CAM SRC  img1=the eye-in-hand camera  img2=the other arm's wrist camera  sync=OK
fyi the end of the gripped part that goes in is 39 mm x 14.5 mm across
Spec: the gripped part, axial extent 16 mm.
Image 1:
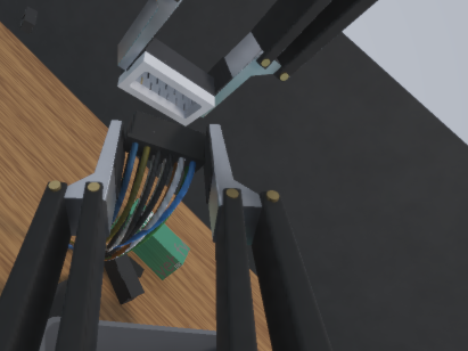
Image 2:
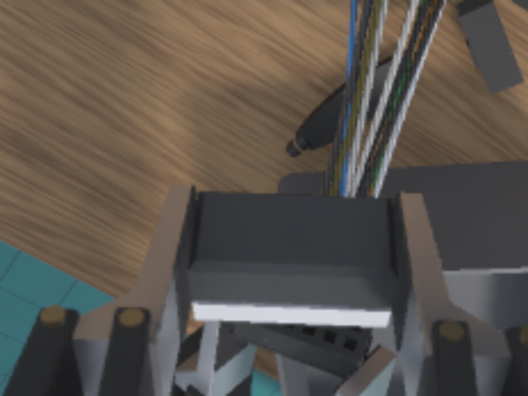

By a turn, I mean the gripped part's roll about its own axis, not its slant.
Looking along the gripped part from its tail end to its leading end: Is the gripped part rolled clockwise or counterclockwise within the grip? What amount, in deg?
Clockwise, 19°
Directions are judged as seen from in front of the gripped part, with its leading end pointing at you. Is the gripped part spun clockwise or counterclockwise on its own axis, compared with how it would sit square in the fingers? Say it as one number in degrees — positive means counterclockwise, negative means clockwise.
19
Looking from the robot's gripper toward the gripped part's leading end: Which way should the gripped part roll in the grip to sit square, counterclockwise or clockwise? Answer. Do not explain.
Counterclockwise
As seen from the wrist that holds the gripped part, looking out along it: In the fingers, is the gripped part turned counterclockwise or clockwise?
Clockwise
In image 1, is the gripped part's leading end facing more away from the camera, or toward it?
Away
